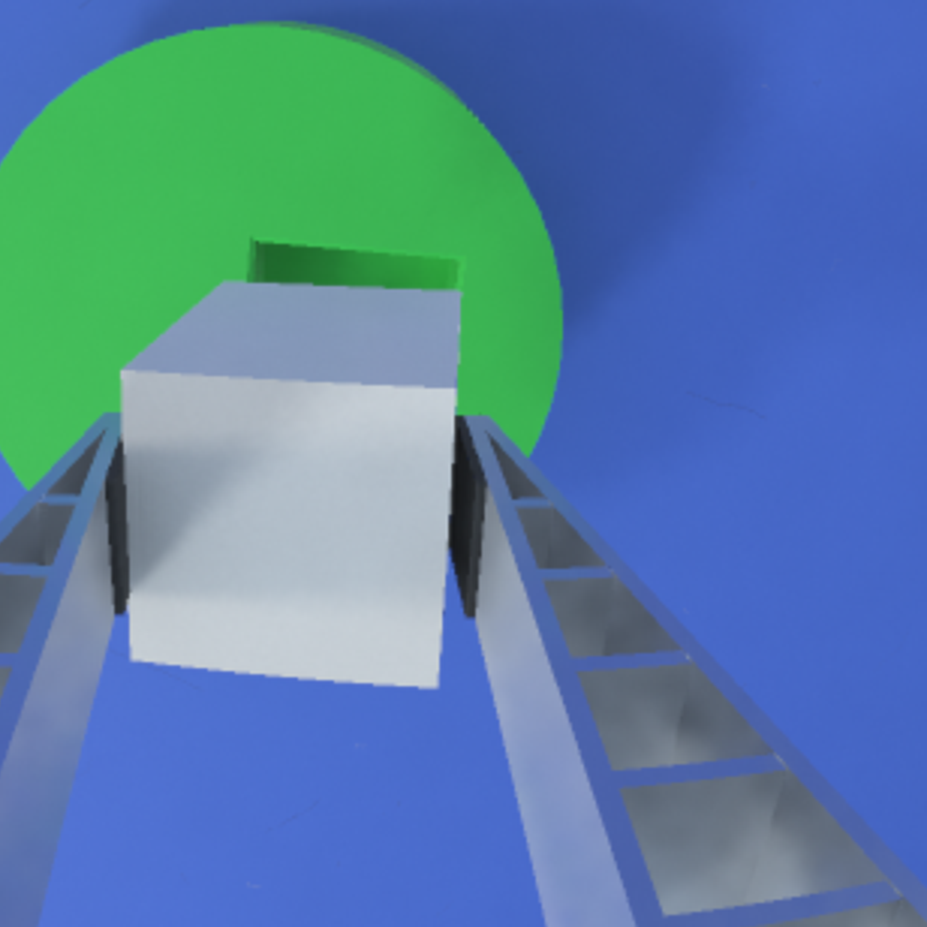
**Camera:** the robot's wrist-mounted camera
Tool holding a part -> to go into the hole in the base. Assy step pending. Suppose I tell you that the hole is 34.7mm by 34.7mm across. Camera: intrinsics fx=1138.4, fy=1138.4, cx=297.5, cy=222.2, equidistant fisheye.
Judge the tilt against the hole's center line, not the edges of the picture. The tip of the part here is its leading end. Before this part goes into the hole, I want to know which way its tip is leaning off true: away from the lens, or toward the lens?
Away from the lens
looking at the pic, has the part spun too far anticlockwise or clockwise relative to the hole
anticlockwise
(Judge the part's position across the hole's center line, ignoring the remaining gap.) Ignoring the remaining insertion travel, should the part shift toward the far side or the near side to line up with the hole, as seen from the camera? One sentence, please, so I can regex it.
It should shift toward the far side.
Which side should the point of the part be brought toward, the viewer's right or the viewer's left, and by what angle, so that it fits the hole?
The viewer's left, 5°
